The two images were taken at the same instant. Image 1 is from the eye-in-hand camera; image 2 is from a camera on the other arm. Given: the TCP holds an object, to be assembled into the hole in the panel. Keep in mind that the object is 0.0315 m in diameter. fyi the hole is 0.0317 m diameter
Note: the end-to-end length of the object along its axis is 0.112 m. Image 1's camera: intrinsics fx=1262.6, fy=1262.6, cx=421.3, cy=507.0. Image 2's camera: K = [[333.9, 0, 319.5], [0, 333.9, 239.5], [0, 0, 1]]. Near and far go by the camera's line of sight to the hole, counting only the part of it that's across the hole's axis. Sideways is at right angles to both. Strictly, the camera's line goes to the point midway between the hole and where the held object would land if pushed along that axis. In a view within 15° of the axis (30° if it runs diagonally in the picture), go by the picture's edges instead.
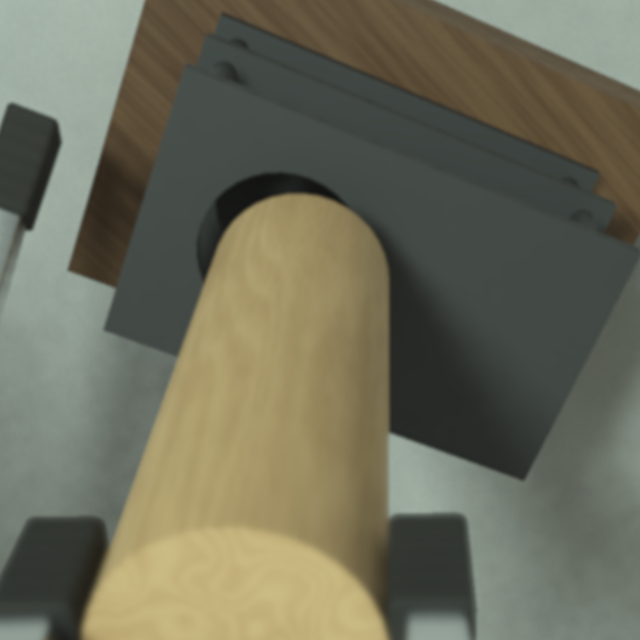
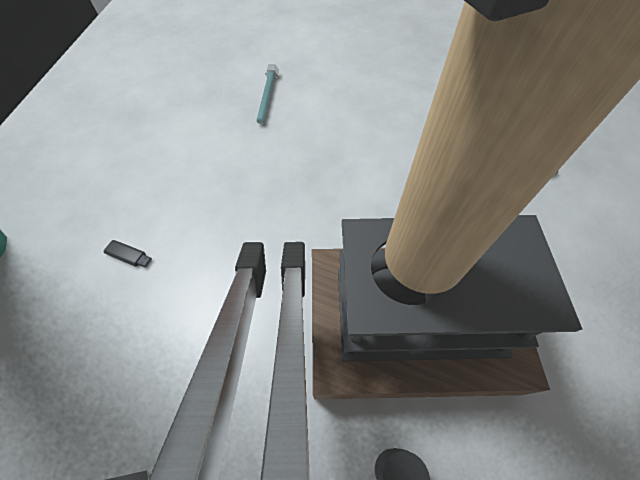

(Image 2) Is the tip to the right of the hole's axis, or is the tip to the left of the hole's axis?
Right
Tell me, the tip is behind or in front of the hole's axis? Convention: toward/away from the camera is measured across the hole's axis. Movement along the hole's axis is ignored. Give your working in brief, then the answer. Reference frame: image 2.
Image 2: tip at (424, 256), hole at (408, 268)
Image 1: tip at (301, 280), hole at (281, 256)
Let g be the gap along the axis, d the offset away from image 2's camera, and s the offset to the right in image 2
s ≈ 3.1 mm
In image 2 it looks 7.4 mm out along the axis: 0.47 g + 0.88 d - 0.02 s = 7.4
In image 1 it looks 3.3 mm out along the axis: 0.33 g - 0.71 d + 0.62 s = 3.3
Solving: g = 10.4 mm, d = 2.9 mm
Answer: Behind
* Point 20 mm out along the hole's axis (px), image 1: (273, 294)
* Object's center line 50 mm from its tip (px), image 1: (280, 399)
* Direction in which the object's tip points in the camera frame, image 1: [-0.02, -0.50, 0.86]
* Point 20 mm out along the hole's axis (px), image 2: (420, 246)
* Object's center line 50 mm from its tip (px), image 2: (473, 170)
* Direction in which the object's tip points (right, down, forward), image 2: [0.01, 0.50, 0.87]
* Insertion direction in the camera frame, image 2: [0.01, 0.50, 0.87]
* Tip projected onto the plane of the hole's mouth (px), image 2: (418, 267)
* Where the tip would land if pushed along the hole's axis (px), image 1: (304, 261)
